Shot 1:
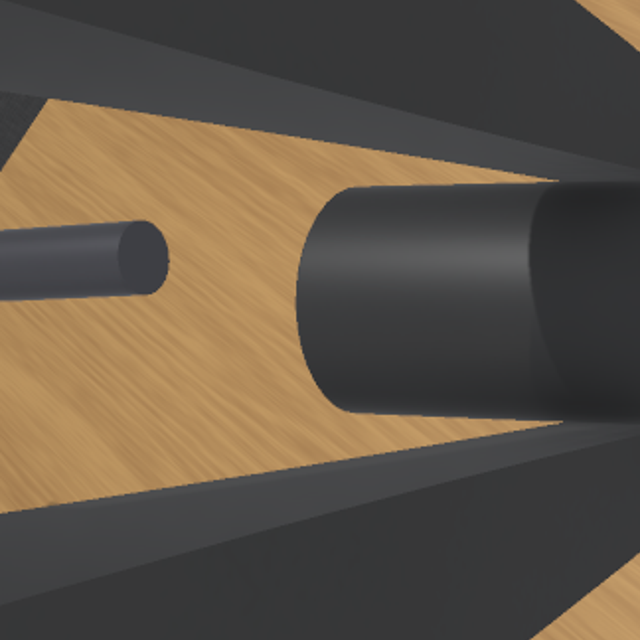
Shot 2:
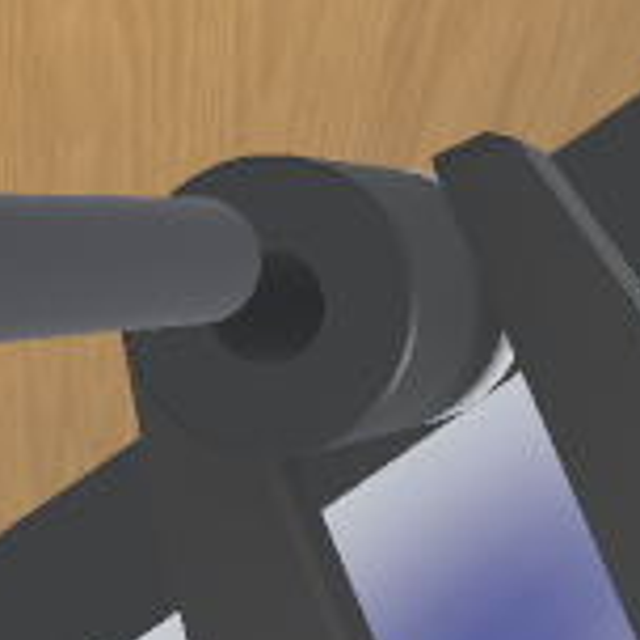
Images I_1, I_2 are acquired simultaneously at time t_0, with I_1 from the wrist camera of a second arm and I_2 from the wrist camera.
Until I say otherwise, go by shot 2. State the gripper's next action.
Tilt the held round peg's back end 2° right, pivoting on its leading end. Shift the held round peg 3.0 mm left and 3.2 mm down in the image. Then slide it straight in.
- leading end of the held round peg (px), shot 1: (144, 257)
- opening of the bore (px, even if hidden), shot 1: (357, 300)
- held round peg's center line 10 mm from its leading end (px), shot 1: (65, 262)
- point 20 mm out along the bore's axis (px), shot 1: (179, 298)
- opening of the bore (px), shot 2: (265, 306)
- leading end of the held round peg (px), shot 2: (200, 260)
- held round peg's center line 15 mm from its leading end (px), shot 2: (112, 263)
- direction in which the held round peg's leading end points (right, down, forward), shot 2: [0.47, -0.03, 0.88]
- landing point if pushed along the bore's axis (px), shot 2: (308, 259)
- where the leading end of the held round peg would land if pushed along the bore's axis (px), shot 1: (367, 256)
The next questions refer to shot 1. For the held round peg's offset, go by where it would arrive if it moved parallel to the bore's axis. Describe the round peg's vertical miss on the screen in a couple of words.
Too far up
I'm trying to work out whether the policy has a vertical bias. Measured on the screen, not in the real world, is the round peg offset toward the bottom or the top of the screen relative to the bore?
Top
